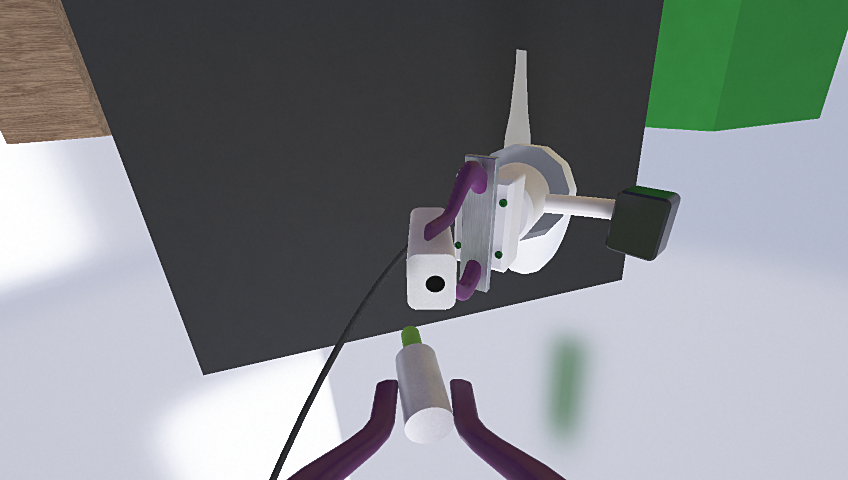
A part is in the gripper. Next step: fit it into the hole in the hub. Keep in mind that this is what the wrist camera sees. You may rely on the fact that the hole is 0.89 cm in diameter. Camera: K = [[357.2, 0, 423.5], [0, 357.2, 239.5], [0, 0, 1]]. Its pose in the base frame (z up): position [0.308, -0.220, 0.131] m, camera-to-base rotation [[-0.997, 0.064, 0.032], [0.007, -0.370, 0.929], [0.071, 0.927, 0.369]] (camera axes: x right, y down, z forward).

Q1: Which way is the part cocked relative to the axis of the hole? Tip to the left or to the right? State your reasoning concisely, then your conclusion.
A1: Tip at (409,331)
30 mm back along its center line: (421,387)
If it were straight, that would be at (406,387)
The difference has a component of 14.7 px to the right
At about 2.89 px/mm, that's 14.7 / 2.89 = 5.1 mm
Its tail end leans asin(5.1 / 30) = 10° that way, so its tip points to the left
=> left
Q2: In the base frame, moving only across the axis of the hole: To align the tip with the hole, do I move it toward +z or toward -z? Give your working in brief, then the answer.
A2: Move to the right ≈ 11.3 mm, along [-1.00, 0.01, 0.07]
Move further from the camera ≈ -13.1 mm, along [0.07, 0.04, 1.00]
z: 11.3 × 0.07 + -13.1 × 1.0 = -12.3 mm
=> -z
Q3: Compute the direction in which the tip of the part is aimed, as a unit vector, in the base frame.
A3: [0.18, 0.98, -0.06]
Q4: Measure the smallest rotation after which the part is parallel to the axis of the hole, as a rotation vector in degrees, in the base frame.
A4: [1, 0, 10]
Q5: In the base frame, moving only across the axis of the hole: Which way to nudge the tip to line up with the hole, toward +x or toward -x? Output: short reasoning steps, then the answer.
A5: Move to the right ≈ 11.3 mm, along [-1.00, 0.01, 0.07]
Move further from the camera ≈ -13.1 mm, along [0.07, 0.04, 1.00]
x: 11.3 × -1.0 + -13.1 × 0.07 = -12.2 mm
=> -x
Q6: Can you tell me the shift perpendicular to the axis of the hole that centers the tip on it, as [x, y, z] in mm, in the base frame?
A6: [-12.1, -0.4, -12.3]
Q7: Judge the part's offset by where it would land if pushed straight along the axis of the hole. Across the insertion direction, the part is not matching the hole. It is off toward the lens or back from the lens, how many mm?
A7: Back from the lens, 13.1 mm.
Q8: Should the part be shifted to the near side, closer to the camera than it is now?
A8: Yes
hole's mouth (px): (435,284)
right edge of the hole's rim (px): (445,284)
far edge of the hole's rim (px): (435,292)
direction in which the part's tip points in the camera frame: [-0.17, -0.41, 0.90]
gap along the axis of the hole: 16.9 mm
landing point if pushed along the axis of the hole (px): (410,308)
